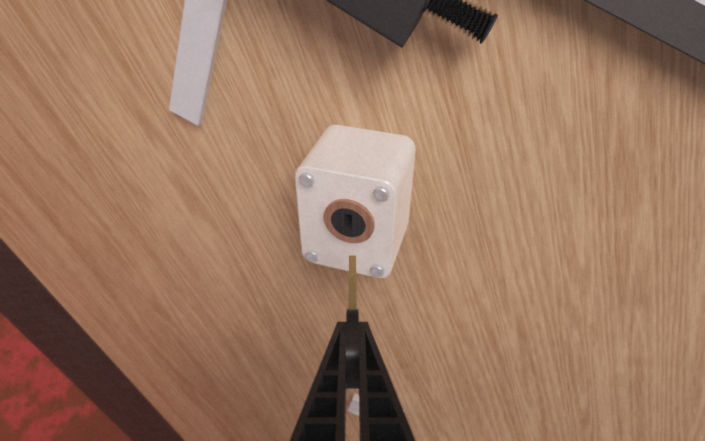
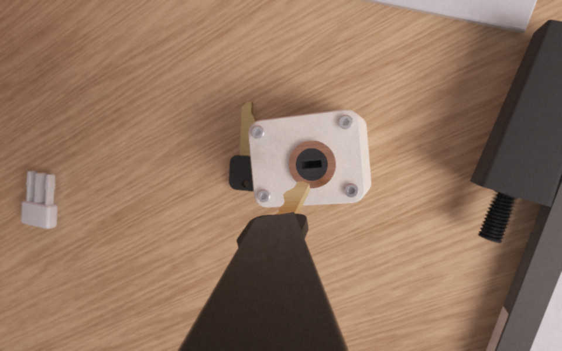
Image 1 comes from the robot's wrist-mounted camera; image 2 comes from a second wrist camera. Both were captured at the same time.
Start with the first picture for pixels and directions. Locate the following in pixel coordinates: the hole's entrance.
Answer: (348, 223)
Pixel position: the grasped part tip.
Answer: (352, 257)
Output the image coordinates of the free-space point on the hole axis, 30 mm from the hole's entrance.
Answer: (321, 276)
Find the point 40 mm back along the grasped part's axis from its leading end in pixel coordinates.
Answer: (352, 352)
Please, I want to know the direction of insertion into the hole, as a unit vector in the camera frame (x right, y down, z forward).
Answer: [0.30, -0.61, 0.73]
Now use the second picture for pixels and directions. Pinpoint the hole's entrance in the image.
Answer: (311, 164)
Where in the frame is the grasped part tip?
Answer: (301, 184)
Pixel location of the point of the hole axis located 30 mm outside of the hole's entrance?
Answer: (293, 168)
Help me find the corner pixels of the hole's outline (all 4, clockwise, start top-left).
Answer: (301, 161), (321, 159), (322, 167), (302, 169)
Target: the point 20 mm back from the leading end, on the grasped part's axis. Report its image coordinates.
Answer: (288, 207)
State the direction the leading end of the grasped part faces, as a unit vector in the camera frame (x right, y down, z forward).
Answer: [0.26, -0.37, 0.89]
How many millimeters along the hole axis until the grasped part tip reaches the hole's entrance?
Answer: 17 mm
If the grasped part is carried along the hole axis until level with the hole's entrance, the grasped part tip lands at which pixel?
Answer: (310, 181)
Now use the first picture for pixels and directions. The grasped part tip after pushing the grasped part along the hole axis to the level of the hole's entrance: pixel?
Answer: (365, 228)
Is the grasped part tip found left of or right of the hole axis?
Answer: right
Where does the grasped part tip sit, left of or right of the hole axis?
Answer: right
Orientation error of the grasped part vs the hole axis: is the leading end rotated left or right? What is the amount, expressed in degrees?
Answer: left, 16.8°
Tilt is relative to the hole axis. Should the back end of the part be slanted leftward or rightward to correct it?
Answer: It should be slanted leftward.
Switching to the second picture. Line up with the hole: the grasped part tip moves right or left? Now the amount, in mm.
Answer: 0 mm
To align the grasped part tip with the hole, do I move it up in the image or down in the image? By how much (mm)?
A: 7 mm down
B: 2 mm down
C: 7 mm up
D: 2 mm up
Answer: C
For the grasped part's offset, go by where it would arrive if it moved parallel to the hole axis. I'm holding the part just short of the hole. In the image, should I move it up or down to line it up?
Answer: up
